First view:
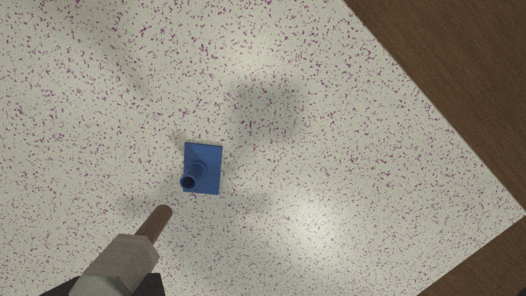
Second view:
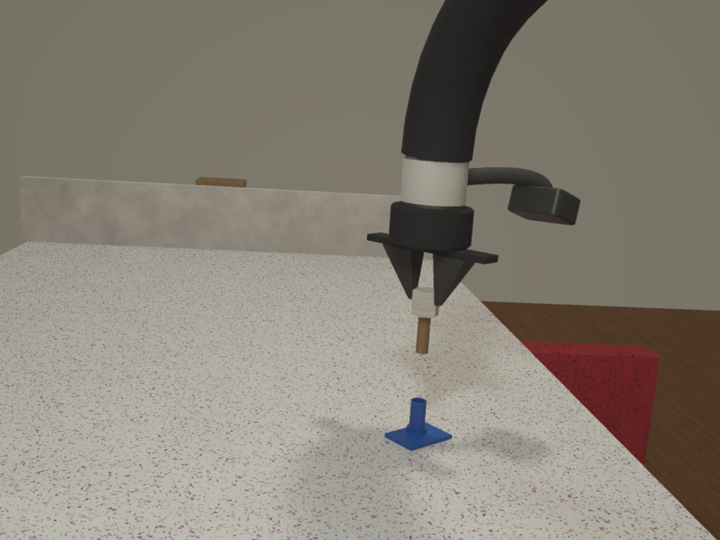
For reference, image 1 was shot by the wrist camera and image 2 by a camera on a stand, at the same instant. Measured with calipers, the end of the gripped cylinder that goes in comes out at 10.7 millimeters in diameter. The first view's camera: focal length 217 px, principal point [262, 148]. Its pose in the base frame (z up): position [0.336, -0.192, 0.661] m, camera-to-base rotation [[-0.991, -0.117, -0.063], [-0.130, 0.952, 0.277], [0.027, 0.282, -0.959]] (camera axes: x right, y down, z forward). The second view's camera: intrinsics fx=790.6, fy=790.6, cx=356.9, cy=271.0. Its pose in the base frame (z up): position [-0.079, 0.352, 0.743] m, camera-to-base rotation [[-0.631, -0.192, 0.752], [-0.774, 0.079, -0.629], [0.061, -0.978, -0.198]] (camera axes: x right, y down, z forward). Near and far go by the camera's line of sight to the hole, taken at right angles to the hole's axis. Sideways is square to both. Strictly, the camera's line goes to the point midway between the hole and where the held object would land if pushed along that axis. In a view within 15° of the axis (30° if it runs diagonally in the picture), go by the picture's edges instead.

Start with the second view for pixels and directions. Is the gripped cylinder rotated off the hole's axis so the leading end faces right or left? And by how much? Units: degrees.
0°
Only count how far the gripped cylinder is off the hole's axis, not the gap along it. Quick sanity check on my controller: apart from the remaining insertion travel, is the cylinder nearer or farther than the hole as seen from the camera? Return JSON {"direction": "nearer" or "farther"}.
{"direction": "farther"}
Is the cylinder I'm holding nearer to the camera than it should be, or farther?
It's farther than it should be.
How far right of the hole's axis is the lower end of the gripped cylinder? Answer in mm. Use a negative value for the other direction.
-1
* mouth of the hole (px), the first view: [188, 182]
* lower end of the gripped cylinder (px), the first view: [163, 212]
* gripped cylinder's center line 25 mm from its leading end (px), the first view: [143, 240]
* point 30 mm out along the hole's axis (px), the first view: [174, 202]
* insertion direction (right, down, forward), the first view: [-0.03, -0.28, 0.96]
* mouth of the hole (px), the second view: [418, 400]
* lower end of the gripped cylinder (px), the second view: [421, 352]
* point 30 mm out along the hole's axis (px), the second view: [421, 367]
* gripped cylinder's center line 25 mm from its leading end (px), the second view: [424, 324]
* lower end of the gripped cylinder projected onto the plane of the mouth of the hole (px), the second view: [417, 399]
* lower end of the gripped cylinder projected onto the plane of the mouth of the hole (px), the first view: [185, 181]
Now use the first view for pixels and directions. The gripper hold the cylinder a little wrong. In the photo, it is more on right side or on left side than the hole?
Left side
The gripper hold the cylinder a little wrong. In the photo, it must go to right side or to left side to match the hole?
Right side
